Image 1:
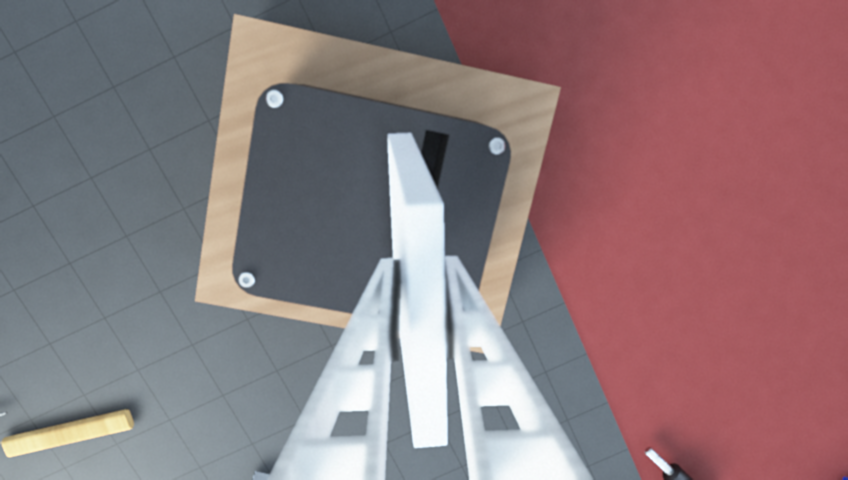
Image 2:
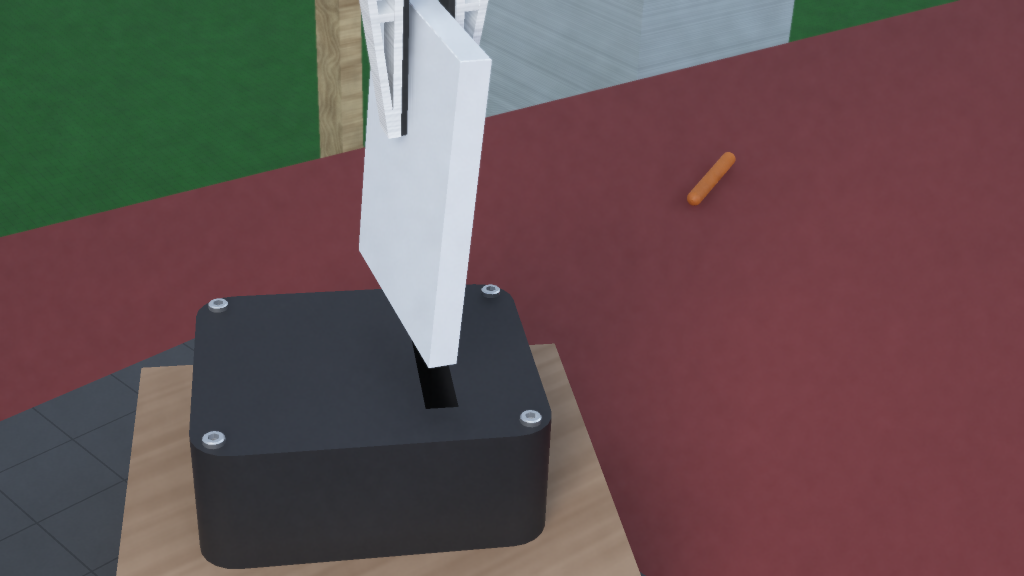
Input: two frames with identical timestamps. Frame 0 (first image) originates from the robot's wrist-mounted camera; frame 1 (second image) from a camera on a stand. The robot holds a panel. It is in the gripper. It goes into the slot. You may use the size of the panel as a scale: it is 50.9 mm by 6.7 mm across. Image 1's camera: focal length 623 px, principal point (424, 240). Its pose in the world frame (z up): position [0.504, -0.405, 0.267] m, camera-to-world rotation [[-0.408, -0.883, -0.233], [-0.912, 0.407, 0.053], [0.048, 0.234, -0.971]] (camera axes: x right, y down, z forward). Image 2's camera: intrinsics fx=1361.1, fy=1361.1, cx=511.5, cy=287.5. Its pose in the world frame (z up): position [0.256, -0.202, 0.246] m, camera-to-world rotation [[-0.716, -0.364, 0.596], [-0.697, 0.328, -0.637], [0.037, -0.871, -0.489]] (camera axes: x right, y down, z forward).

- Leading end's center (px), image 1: (402, 217)
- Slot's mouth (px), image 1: (420, 211)
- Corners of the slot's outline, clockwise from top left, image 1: (425, 129), (449, 134), (415, 288), (393, 284)
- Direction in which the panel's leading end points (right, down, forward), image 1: [-0.09, -0.33, 0.94]
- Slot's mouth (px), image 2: (429, 348)
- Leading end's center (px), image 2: (404, 304)
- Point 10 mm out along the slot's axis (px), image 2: (429, 313)
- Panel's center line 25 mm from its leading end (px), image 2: (412, 215)
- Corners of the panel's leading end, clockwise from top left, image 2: (358, 250), (383, 247), (456, 364), (428, 368)
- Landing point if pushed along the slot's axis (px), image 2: (405, 351)
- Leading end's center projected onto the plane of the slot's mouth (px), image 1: (402, 209)

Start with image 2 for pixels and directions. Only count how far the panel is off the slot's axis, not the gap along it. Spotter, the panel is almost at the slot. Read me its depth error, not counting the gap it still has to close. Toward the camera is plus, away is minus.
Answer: +1.2 mm

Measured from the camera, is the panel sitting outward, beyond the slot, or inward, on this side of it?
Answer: Inward

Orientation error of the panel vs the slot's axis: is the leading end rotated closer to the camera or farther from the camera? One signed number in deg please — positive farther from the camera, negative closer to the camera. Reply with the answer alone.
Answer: 4

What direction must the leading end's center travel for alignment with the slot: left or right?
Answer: Right

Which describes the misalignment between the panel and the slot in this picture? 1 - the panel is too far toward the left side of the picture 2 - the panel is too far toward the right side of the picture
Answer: 1

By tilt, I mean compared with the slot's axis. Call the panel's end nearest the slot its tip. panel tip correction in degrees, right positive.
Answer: 4

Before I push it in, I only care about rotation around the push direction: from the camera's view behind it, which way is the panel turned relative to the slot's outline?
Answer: Counterclockwise

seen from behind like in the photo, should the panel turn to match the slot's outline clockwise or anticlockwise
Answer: clockwise
